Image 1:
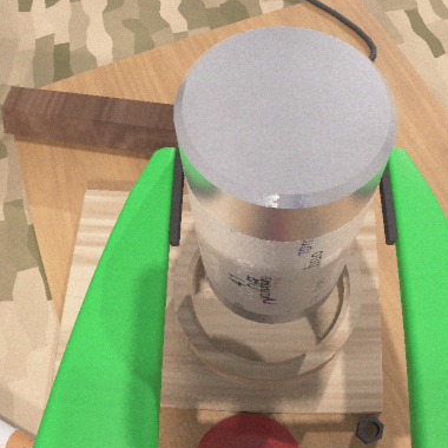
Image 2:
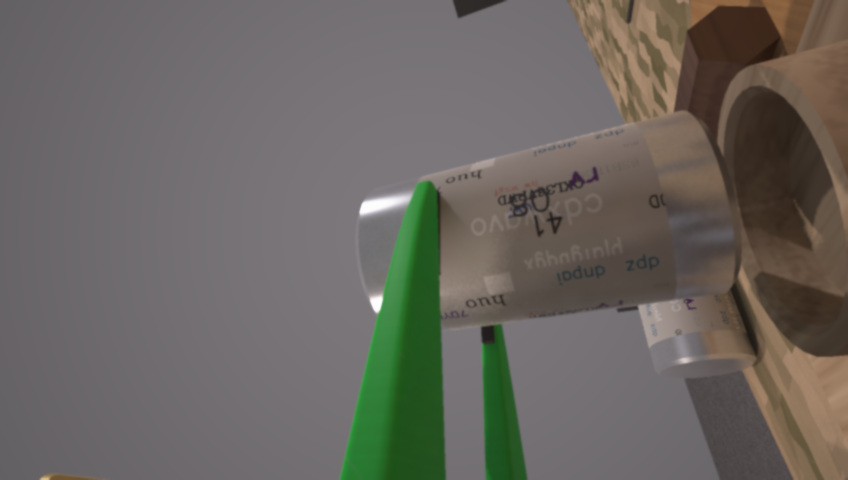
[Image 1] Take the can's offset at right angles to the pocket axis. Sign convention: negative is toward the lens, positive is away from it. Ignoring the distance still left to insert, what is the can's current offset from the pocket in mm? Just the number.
5.6
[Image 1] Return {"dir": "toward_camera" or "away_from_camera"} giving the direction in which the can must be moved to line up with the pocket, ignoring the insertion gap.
{"dir": "toward_camera"}
